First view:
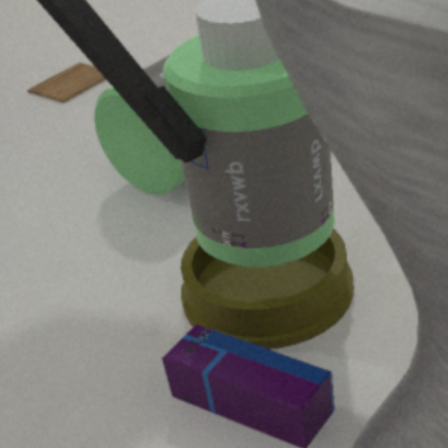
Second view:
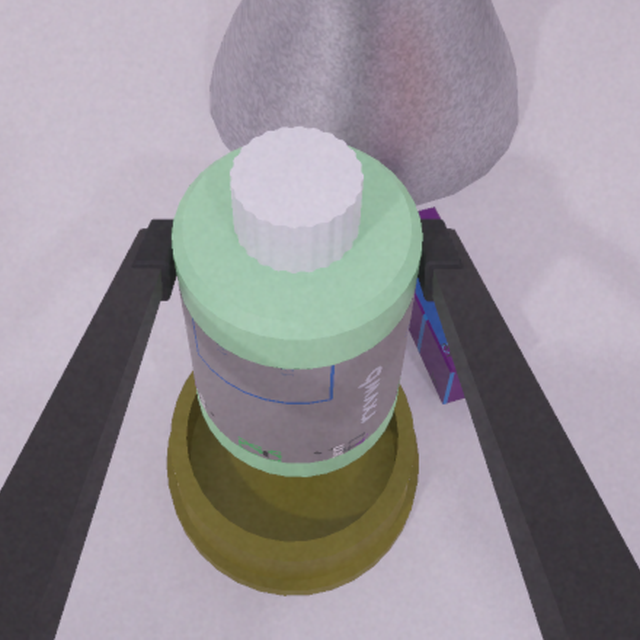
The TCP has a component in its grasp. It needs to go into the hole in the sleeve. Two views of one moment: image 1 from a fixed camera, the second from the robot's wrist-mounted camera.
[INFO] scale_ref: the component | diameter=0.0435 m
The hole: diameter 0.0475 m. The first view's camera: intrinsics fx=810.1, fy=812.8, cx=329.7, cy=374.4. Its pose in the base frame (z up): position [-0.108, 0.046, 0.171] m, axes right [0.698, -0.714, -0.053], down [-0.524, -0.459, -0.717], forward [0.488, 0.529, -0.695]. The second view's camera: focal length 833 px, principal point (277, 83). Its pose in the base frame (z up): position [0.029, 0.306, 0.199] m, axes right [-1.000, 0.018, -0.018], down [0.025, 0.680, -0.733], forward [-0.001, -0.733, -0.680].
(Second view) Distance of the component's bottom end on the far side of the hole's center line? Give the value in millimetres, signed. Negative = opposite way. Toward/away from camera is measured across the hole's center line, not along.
+5
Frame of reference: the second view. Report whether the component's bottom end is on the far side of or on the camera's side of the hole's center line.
far side
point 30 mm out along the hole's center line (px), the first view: (252, 175)
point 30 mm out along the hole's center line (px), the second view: (291, 359)
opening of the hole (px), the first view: (263, 256)
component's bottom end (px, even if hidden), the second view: (297, 378)
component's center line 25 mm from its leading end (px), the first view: (256, 157)
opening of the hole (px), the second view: (292, 427)
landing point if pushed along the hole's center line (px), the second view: (297, 407)
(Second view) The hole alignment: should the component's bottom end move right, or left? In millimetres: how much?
1 mm left
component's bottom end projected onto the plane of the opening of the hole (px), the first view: (270, 263)
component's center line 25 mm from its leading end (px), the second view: (296, 316)
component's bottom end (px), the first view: (265, 229)
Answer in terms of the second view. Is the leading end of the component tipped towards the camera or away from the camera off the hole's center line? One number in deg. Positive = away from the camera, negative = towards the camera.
0.0
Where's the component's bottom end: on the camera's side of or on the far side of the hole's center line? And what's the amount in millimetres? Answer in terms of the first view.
5 mm to the camera's side
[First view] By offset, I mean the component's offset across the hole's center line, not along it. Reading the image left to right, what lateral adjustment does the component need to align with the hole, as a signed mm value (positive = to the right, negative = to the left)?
-2 mm
